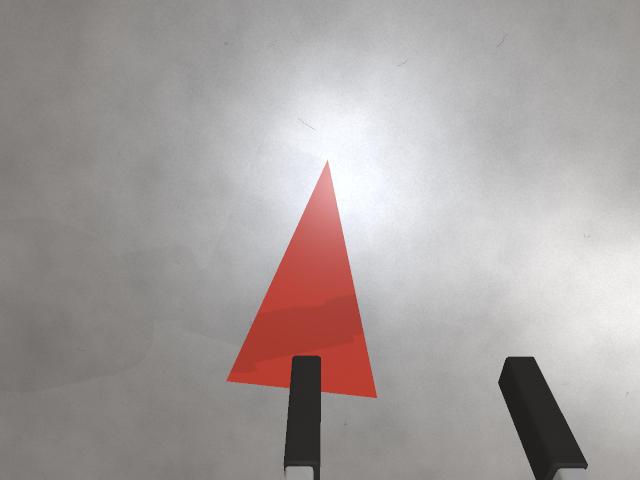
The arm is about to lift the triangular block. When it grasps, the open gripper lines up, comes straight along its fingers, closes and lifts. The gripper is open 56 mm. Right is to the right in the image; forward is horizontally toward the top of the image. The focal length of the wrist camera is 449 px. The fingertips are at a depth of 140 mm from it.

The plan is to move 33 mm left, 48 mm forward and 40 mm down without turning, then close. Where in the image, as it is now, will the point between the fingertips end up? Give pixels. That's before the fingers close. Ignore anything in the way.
(310, 205)

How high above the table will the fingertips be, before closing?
30 mm

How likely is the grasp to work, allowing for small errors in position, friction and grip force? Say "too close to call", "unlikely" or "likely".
likely
